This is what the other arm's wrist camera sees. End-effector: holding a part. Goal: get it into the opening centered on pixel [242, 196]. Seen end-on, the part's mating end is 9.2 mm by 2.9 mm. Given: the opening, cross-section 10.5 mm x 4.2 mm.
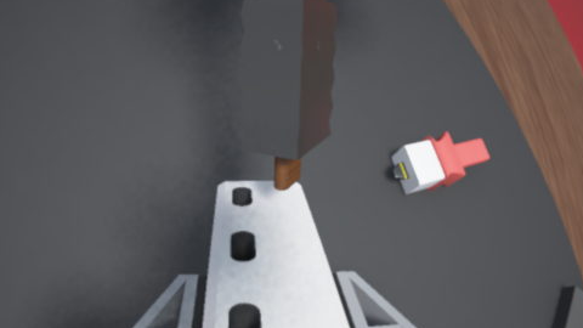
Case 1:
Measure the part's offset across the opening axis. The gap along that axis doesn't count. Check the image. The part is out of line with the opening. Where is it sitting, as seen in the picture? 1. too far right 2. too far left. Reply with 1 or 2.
1
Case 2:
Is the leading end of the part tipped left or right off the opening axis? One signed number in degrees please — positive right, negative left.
0
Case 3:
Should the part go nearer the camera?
No
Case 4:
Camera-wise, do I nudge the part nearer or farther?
farther
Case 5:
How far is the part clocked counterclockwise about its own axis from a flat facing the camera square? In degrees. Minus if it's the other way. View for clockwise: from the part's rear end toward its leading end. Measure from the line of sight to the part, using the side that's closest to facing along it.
-22
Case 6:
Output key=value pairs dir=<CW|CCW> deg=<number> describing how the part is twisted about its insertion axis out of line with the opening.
dir=CW deg=29
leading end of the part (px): (287, 182)
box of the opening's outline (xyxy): [232, 187, 251, 205]
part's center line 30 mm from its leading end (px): (293, 32)
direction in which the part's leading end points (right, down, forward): [-0.01, 0.90, 0.44]
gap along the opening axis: 7.3 mm
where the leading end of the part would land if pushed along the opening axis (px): (286, 215)
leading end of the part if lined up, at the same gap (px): (241, 166)
